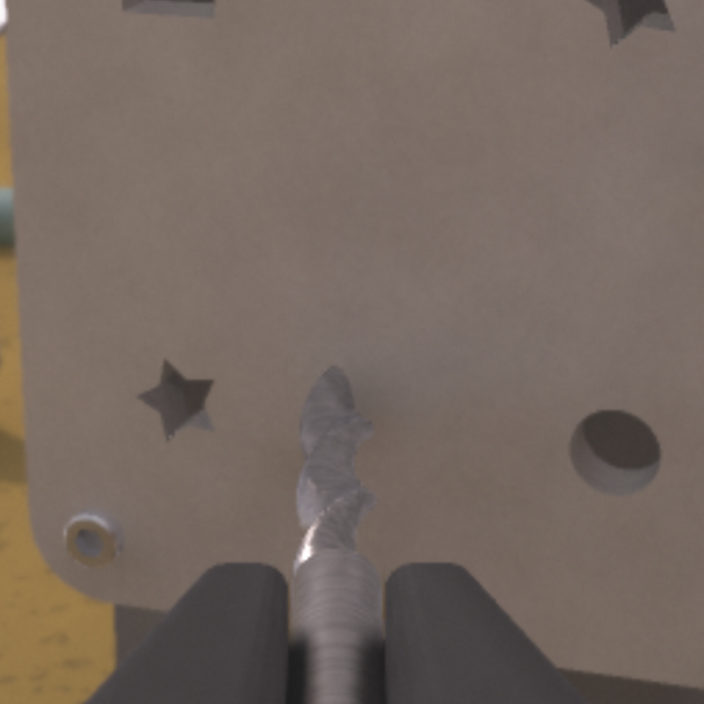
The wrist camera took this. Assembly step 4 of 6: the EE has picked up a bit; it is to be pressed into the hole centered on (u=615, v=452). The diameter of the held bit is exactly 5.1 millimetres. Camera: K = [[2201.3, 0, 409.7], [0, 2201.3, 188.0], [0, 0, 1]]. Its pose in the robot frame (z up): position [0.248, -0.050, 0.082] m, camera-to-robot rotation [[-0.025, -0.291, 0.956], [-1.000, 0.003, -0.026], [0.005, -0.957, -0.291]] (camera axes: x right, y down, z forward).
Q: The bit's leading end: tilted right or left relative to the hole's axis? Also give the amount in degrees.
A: left, 17.7°
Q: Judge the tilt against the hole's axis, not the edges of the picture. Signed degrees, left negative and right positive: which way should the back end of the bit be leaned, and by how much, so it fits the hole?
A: -17.7°
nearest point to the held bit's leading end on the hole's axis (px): (612, 457)
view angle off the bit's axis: 19.6°
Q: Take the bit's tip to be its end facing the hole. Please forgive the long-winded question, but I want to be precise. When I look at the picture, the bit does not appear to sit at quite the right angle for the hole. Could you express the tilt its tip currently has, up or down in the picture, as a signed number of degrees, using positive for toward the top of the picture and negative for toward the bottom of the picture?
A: -2.8°
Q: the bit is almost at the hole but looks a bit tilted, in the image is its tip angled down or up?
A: its tip is angled down.
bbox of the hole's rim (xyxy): [569, 409, 660, 495]
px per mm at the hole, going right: 14.4
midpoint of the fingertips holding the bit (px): (336, 629)
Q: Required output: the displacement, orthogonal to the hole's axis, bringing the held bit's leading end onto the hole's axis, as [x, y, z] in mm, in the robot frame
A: [-5.9, -18.9, -1.9]
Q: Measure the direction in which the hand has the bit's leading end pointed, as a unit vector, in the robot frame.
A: [1.00, 0.01, -0.05]
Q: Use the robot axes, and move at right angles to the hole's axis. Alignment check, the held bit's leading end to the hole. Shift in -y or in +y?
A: -y
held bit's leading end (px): (337, 400)
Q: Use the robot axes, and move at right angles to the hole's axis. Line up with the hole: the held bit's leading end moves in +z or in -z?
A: -z
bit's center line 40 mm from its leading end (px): (336, 654)
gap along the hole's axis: 0.9 mm
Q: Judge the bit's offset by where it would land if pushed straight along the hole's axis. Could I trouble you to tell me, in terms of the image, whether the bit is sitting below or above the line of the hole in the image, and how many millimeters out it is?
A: Above, 2.0 mm
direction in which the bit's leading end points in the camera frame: [-0.03, -0.24, 0.97]
